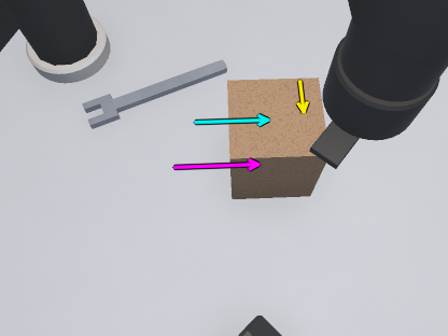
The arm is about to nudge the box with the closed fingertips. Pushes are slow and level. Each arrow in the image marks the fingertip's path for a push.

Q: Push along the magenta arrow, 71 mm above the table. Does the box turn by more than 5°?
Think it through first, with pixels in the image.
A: The push goes from [174, 167] to [258, 164].
In the image, it goes mostly right.
The center of mass is at [272, 143]. Projected to the push's height, it's at [273, 131].
The push's line passes below the center of mass.
Pushing right, below the center of mass, turns it counterclockwise.
Answer: Yes
